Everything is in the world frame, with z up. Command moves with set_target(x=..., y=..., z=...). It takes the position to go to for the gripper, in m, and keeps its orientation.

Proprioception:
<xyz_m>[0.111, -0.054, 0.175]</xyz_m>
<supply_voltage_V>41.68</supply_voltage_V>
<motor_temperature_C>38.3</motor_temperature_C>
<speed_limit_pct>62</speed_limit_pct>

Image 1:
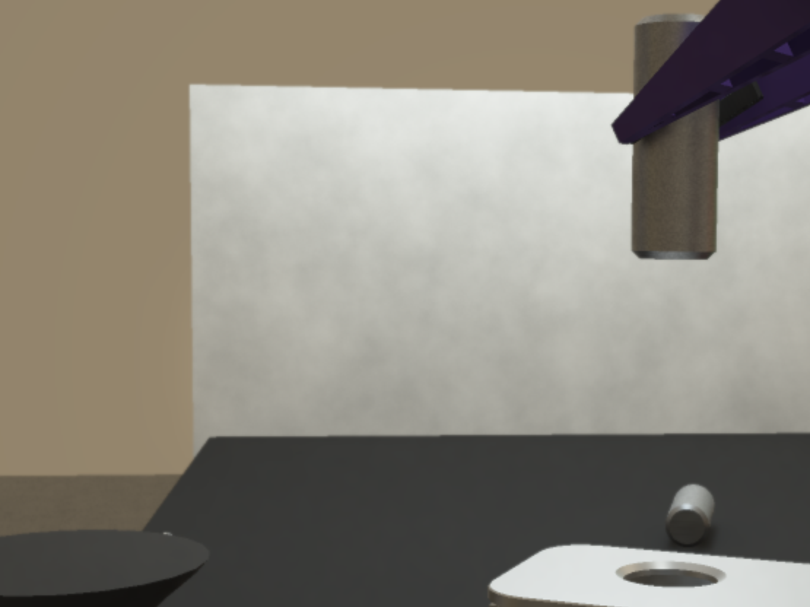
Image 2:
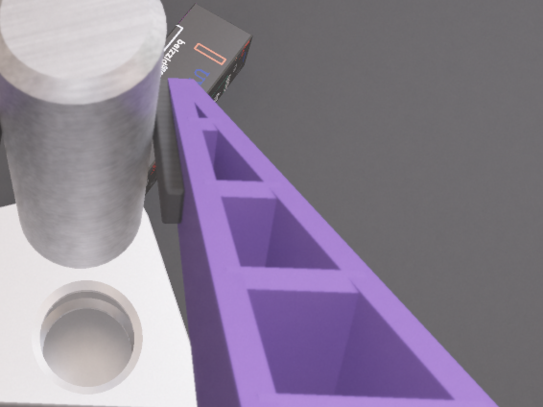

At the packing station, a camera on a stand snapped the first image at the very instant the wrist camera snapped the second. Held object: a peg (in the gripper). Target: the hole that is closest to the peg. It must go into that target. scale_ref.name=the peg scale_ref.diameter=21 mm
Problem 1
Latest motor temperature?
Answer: 38.3 C

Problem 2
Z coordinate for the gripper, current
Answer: 0.175 m
